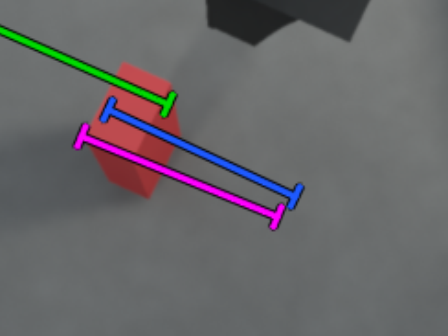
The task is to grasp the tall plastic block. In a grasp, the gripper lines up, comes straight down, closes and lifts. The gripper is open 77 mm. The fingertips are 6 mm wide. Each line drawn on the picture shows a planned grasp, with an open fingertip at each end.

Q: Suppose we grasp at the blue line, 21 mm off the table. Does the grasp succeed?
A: Yes.
